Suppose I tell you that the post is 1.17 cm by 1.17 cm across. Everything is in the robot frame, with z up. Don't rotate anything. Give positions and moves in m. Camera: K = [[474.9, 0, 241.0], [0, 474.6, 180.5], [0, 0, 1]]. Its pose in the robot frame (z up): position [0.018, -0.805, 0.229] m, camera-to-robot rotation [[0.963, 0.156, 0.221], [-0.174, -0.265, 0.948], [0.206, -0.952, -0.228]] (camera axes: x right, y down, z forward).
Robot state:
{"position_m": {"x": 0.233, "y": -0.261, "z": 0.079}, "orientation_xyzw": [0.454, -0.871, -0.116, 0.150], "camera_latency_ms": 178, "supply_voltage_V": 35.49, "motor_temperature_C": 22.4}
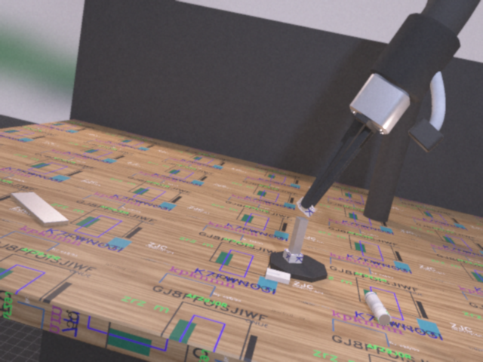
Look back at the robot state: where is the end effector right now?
{"x": 0.233, "y": -0.261, "z": 0.079}

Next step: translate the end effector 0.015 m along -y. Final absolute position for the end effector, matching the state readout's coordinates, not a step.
{"x": 0.233, "y": -0.276, "z": 0.079}
